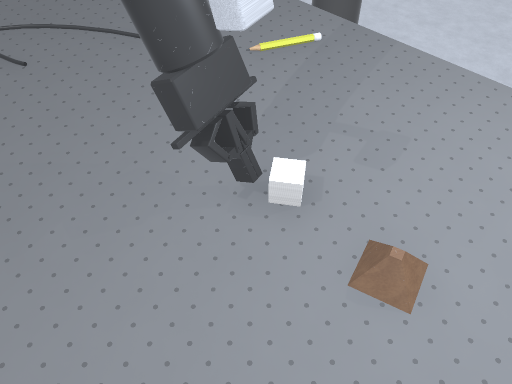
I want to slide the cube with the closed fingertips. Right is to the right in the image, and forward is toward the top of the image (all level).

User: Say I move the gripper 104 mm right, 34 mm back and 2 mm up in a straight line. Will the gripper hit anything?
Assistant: Yes
